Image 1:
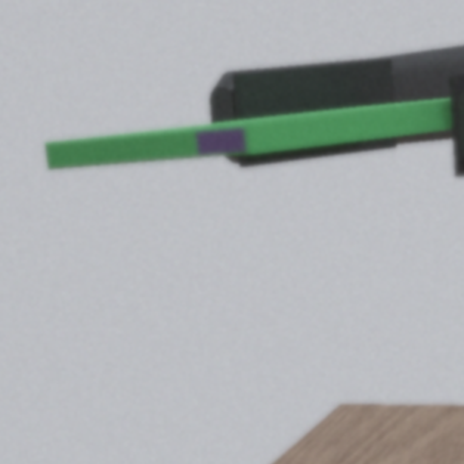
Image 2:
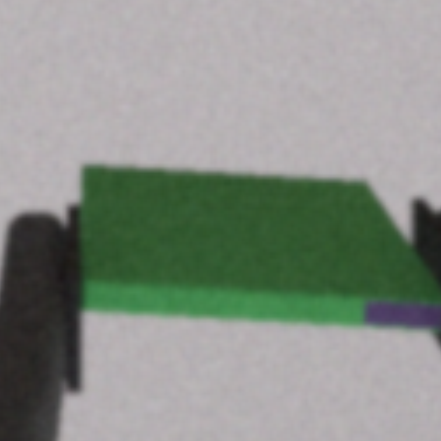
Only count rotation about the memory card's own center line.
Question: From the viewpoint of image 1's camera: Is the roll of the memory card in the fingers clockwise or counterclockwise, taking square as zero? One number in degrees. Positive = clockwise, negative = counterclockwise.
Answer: -4

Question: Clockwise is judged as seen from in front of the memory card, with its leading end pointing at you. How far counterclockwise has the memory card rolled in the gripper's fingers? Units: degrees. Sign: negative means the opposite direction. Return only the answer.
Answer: 4
